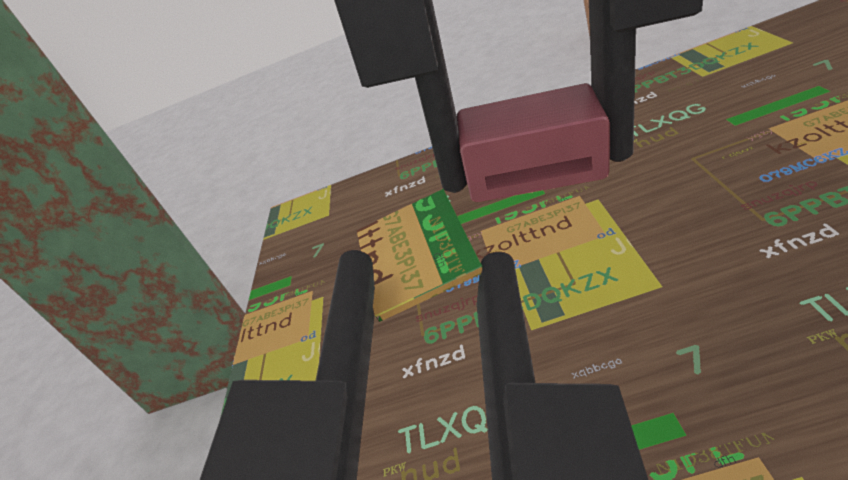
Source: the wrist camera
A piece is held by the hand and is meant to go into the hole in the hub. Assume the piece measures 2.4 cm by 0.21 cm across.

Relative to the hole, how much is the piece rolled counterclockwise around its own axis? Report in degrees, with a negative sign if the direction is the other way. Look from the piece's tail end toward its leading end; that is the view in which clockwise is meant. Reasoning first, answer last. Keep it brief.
Across its leading end, its midline runs from (358, 232) to (444, 191)
Matched to the hole, that would run from (355, 227) to (446, 197)
So it's rolled about 9° counterclockwise
Answer: 9

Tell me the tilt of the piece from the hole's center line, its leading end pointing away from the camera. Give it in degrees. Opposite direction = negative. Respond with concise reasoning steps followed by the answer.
If it were straight, the piece would be seen about 39° from end-on
It's seen about 34° from end-on
Its tail end leans 39 - 34 = 5° towards the camera, so its leading end points away from the camera
Answer: 5

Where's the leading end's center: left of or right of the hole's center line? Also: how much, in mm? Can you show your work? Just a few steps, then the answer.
Leading end at (401, 212), hole at (538, 173)
Gap along the axis ≈ 4.8 mm
Pushed straight in, it lands at (401, 200)
Its miss has a component of 138.7 px left
Scale that way ≈ 3.99 px/mm
Offset = 138.7 / 3.99 = 34.8 mm
Answer: left, 34.8 mm

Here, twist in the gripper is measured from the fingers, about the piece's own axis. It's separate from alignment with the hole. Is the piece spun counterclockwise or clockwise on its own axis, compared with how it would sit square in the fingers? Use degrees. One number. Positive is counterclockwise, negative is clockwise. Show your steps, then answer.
Across its leading end, its midline runs from (358, 232) to (444, 191)
Square in the fingers, that would run from (353, 217) to (447, 207)
So it's rolled about 23° counterclockwise
Answer: 23

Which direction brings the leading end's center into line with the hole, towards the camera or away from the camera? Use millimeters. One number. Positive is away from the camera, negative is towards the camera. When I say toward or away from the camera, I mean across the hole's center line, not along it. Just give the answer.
-3.1

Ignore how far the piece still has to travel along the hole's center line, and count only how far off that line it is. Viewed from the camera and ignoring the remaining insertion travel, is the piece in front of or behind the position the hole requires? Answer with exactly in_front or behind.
behind

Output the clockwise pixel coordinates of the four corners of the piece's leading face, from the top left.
(356, 229), (443, 188), (446, 194), (360, 235)

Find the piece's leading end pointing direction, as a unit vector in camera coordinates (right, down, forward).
[-0.22, -0.56, 0.80]

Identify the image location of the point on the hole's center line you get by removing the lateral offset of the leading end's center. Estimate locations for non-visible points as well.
(541, 185)

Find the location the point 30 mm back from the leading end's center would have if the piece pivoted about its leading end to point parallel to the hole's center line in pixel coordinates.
(398, 303)

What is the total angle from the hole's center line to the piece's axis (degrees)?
14°
